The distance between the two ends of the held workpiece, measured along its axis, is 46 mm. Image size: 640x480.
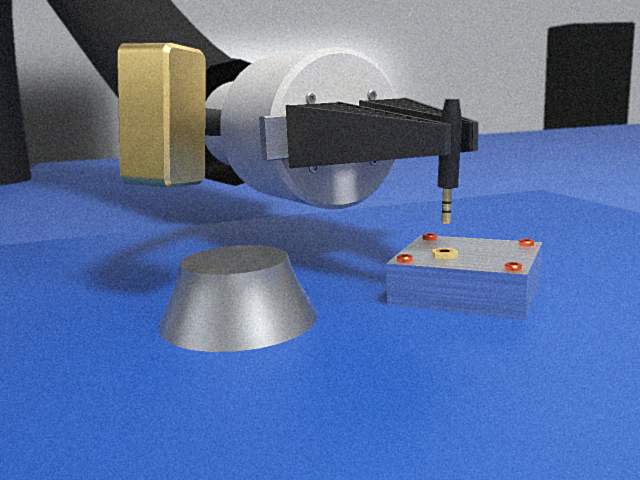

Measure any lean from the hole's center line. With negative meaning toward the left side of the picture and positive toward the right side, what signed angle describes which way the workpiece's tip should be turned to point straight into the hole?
+3°

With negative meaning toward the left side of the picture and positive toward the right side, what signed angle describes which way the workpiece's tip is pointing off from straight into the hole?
-3°
